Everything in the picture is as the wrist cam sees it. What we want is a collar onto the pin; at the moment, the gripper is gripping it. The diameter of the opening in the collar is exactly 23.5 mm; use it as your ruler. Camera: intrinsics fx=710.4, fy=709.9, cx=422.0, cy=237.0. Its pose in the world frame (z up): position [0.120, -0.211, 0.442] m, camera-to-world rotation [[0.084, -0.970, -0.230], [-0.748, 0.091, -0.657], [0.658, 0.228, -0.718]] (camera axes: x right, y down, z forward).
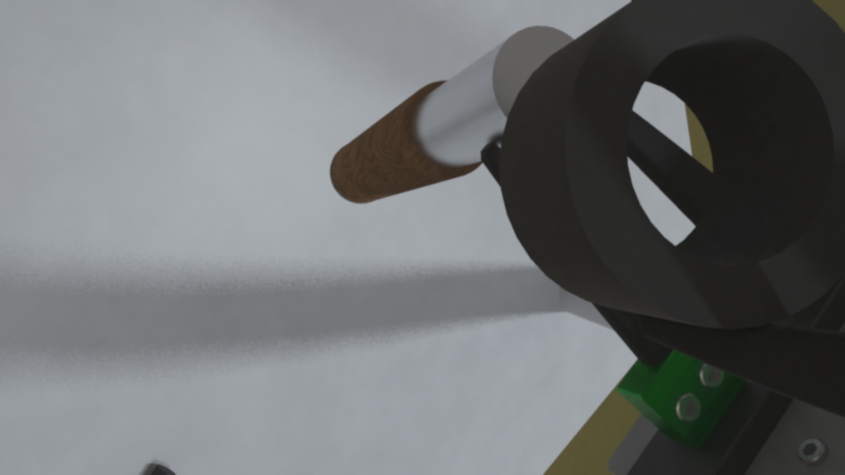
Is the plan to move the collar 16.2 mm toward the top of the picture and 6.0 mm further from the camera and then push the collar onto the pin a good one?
No. Tilt the collar's tail end 5 degrees further from the camera, pivoting on its leading end. Then make that move, and slide it straight on.

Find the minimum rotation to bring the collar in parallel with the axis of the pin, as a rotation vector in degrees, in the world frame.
[5, 0, -1]

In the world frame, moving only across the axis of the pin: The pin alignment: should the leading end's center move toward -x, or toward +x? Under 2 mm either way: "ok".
+x
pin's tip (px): (544, 81)
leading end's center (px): (632, 169)
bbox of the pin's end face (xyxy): [492, 26, 594, 137]
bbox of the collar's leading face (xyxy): [498, 31, 755, 308]
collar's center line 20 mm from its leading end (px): (727, 150)
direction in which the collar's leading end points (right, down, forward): [-0.20, 0.00, 0.98]
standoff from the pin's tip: 25.8 mm
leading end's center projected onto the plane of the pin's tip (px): (543, 185)
